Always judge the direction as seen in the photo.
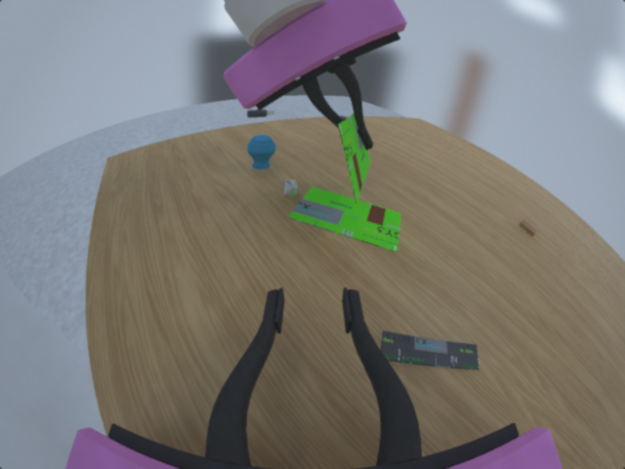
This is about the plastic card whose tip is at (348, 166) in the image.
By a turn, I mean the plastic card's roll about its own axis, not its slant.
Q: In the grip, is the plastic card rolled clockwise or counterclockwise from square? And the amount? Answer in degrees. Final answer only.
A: 12° clockwise
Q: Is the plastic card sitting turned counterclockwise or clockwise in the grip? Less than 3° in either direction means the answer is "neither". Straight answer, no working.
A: Clockwise
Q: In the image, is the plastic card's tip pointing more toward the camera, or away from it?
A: Toward
